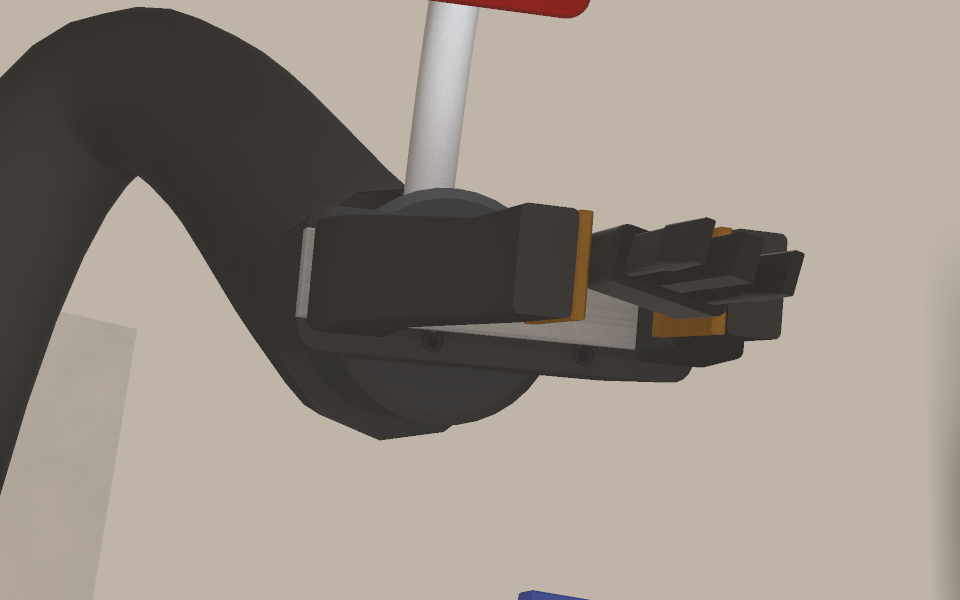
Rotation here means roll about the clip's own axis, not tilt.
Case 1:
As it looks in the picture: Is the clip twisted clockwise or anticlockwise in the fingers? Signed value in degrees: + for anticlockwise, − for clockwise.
-13
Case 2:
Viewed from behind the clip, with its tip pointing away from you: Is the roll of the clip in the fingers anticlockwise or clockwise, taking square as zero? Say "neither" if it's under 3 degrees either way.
Anticlockwise
